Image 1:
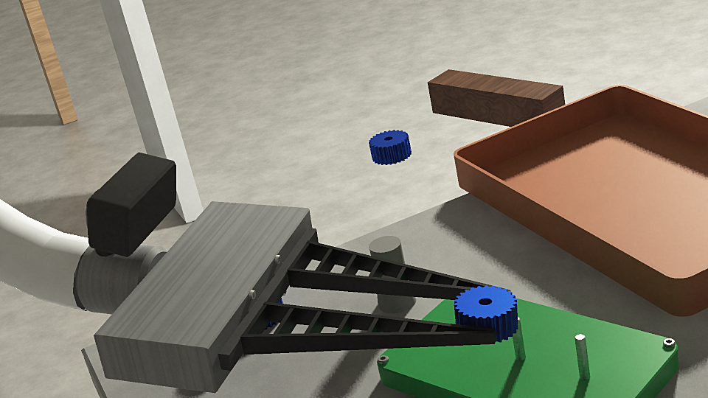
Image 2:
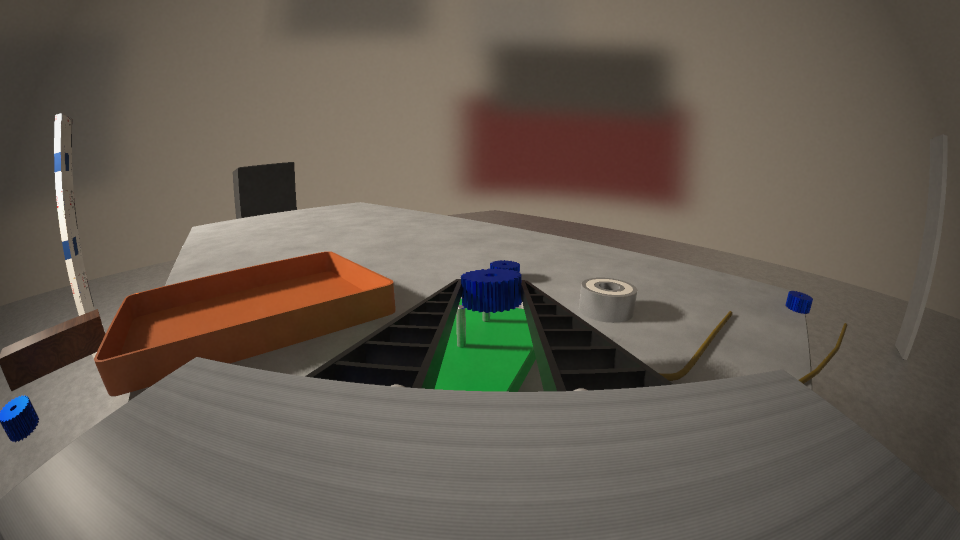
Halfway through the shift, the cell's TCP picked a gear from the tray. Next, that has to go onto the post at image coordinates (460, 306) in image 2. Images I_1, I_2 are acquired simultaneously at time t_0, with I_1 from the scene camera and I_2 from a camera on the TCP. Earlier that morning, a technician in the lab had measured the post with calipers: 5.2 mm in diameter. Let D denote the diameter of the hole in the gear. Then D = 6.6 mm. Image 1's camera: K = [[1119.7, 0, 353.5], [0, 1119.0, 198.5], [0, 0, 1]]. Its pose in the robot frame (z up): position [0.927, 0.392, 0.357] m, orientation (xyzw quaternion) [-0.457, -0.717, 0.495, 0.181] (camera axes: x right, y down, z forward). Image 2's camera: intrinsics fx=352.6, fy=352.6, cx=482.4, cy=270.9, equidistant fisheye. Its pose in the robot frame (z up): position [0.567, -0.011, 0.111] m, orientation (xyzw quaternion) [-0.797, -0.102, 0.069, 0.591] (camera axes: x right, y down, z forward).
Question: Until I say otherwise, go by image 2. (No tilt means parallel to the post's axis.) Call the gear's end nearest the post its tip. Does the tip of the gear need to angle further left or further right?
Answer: Further left
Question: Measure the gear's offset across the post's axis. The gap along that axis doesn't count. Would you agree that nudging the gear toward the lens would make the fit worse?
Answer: Yes
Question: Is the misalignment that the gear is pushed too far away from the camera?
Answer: No
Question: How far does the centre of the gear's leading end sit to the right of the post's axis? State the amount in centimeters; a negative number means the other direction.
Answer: 1.63
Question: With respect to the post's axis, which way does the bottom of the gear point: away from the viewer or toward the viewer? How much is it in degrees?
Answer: 4 degrees toward
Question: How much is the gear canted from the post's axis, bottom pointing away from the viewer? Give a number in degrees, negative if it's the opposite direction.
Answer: -4
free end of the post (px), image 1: [514, 318]
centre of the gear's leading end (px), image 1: [487, 327]
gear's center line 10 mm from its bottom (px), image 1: [485, 310]
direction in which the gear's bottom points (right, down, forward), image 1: [0.11, 0.89, 0.43]
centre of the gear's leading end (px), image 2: [491, 303]
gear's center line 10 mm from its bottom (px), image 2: [491, 284]
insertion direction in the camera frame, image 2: [-0.01, 0.96, 0.29]
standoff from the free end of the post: 0.63 cm
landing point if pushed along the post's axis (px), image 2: [491, 314]
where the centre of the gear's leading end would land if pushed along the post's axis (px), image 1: [488, 337]
